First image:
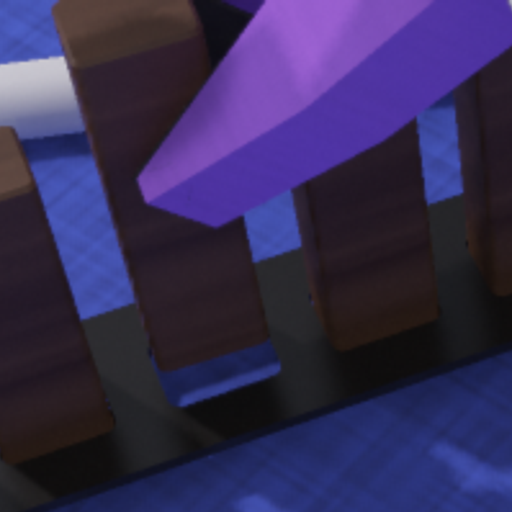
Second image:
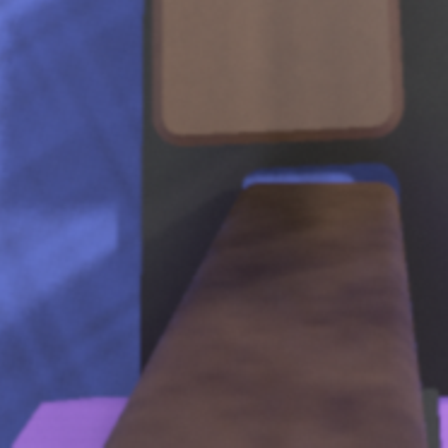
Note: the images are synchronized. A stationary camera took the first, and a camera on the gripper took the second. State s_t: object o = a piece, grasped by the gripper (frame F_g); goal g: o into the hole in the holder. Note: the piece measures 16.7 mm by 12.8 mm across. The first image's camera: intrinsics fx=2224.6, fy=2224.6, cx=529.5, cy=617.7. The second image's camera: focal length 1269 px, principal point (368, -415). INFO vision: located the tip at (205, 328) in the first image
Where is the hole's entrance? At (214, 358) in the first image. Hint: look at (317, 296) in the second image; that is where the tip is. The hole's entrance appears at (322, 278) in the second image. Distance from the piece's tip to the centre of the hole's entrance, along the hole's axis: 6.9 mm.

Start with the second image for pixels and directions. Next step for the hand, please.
Roll the piece 2.3 degrees counterclockwise, as seen from its rear end. Then push it straight in.
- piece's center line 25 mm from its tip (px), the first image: (174, 207)
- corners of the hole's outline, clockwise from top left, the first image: (144, 345), (255, 307), (284, 371), (171, 410)
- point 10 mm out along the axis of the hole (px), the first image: (202, 313)
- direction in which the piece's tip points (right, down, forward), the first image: [0.04, 0.55, 0.84]
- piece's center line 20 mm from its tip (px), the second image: (304, 377)
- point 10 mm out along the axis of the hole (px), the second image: (317, 310)
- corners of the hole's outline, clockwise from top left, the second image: (240, 169), (397, 162), (407, 391), (243, 399)
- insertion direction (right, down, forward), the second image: [0.00, 0.28, 0.96]
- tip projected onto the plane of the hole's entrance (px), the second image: (320, 275)
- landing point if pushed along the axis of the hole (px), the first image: (212, 359)
